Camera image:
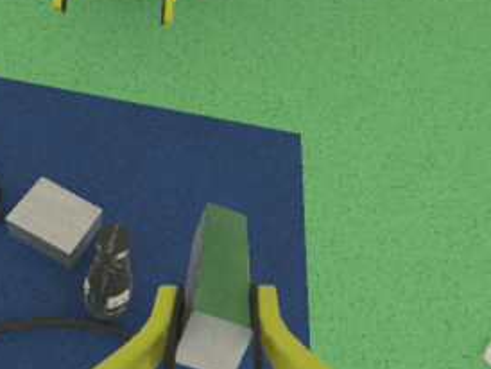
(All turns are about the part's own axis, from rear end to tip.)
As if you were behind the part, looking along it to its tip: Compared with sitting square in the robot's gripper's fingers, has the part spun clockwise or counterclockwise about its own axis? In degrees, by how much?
21° clockwise
